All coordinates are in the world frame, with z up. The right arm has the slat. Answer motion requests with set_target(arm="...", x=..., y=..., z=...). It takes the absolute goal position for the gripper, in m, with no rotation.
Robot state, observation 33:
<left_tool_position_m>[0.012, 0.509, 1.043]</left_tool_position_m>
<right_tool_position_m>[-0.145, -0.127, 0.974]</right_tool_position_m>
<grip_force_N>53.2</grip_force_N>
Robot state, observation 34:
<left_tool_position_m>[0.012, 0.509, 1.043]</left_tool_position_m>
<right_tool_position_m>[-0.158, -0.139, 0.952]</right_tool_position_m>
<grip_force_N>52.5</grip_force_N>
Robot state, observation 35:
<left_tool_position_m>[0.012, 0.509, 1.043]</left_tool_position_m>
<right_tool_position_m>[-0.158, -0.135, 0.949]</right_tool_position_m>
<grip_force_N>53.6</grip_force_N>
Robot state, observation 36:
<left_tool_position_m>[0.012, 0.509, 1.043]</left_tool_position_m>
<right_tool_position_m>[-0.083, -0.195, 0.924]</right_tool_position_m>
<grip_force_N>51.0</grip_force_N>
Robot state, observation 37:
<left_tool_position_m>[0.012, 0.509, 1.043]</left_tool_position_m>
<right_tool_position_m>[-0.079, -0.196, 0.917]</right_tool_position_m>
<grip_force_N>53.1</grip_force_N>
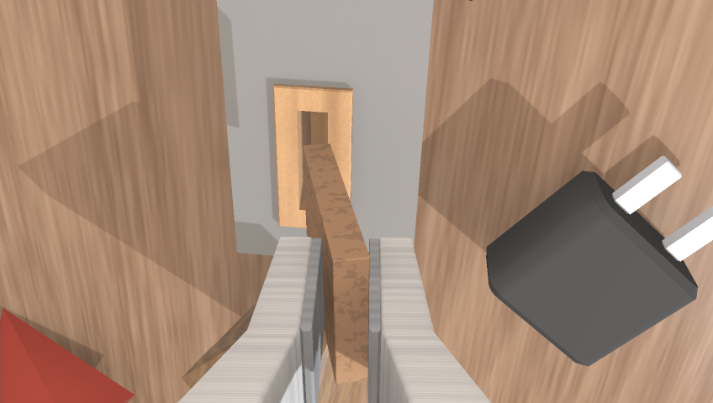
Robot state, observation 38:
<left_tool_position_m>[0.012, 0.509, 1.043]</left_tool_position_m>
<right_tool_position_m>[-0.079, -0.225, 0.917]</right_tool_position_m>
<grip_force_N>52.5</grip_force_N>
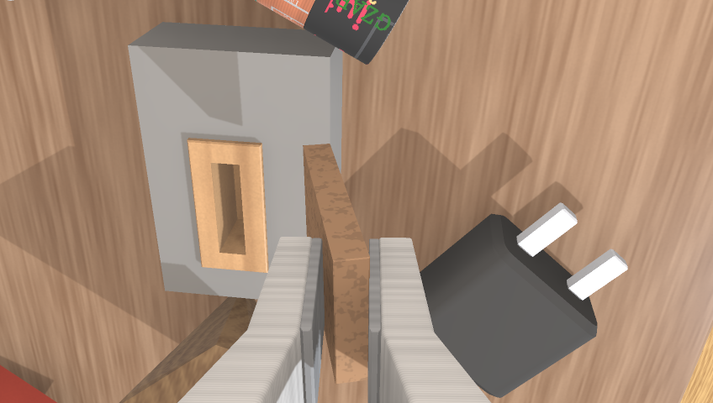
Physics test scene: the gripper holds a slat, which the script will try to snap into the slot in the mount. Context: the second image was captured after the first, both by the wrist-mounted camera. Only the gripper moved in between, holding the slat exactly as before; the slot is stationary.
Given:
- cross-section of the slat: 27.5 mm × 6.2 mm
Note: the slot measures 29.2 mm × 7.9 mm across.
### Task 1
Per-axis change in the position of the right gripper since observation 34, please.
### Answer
[0.079, -0.086, -0.035]
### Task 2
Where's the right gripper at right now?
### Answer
[-0.079, -0.225, 0.917]
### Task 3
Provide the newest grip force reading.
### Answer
52.5 N
